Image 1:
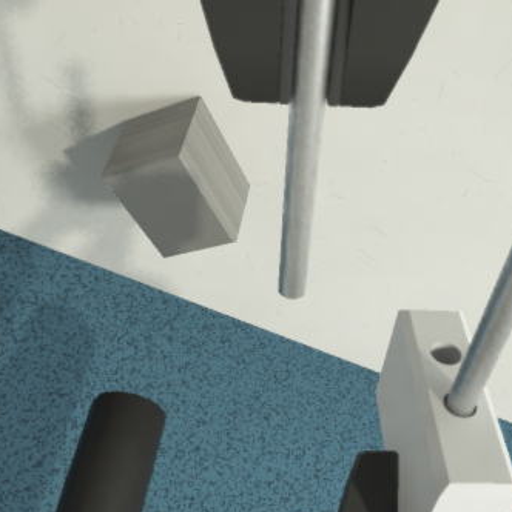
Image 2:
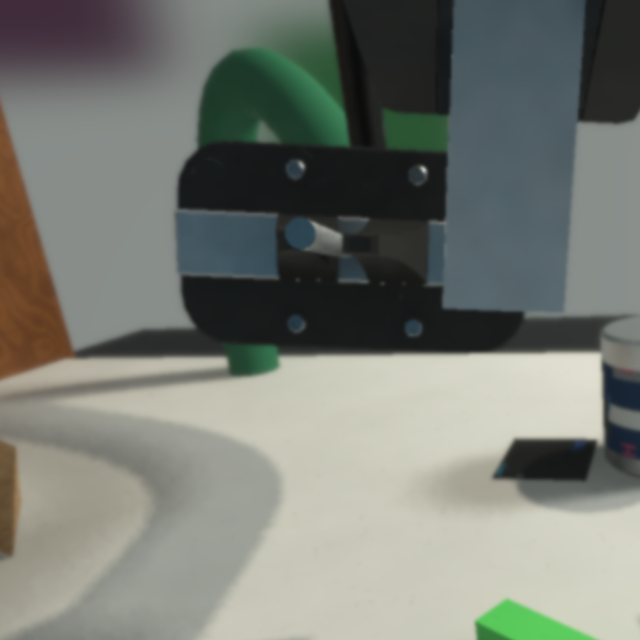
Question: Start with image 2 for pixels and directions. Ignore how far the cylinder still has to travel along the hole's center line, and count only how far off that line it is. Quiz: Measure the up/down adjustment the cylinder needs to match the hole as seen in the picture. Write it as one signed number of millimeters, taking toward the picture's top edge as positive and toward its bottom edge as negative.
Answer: +2.7 mm

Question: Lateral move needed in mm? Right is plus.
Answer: 30.9 mm

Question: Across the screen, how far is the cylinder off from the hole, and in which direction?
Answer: 30.9 mm to the left
